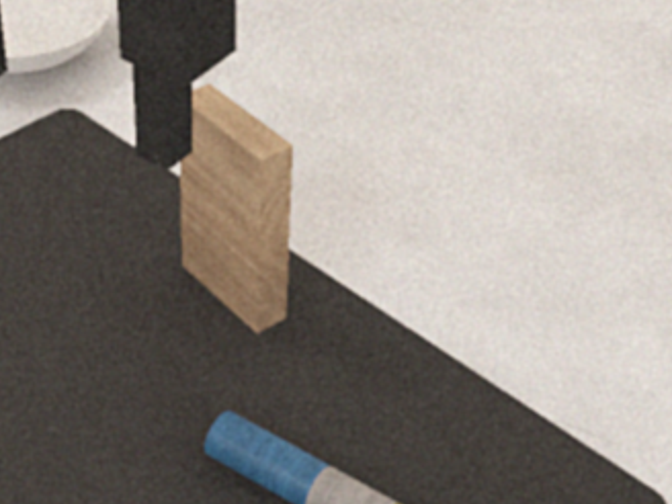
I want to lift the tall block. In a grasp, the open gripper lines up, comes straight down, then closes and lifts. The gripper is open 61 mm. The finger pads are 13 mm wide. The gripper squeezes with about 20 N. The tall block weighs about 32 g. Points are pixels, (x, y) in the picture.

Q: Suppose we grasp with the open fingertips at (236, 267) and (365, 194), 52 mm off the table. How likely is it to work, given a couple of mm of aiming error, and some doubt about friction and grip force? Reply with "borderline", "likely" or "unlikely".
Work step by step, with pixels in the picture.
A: Way in: clear.
Between the pads: nothing. They close 4 mm to the side of it.
Answer: unlikely
